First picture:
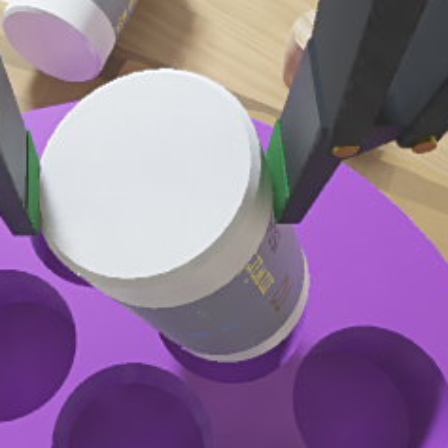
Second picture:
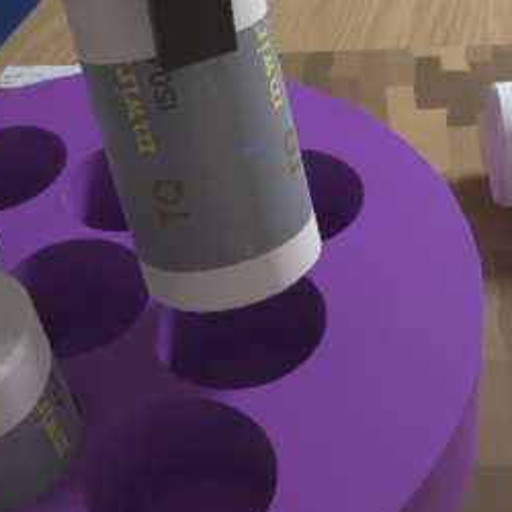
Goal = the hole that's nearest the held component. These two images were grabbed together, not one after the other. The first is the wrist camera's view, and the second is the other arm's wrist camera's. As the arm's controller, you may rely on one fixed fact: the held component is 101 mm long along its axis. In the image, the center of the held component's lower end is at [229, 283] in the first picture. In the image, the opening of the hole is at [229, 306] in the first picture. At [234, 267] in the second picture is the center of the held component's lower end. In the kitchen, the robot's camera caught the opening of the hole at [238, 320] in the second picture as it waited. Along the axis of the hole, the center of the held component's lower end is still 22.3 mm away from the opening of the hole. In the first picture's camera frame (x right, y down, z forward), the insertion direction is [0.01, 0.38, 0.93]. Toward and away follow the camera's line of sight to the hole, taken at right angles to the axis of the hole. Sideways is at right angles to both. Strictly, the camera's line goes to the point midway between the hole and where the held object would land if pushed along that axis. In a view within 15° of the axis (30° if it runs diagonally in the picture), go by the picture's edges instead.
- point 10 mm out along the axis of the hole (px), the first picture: [231, 299]
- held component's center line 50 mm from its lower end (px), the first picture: [194, 238]
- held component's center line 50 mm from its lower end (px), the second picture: [196, 126]
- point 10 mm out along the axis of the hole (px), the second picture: [234, 300]
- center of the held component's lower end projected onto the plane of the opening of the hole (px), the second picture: [243, 313]
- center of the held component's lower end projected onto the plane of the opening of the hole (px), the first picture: [223, 299]

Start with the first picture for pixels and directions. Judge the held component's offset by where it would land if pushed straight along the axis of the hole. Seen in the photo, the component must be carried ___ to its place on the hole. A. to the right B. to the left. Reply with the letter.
A

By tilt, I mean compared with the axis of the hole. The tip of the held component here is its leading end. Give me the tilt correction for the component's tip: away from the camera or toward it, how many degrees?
Toward the camera, 8°

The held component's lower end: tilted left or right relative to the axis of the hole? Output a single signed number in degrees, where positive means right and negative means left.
17

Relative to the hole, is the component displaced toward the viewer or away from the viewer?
Away from the viewer

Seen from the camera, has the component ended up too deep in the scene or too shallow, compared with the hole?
Too deep

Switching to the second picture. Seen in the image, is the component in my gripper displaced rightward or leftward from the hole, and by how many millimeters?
Rightward, 2.3 mm
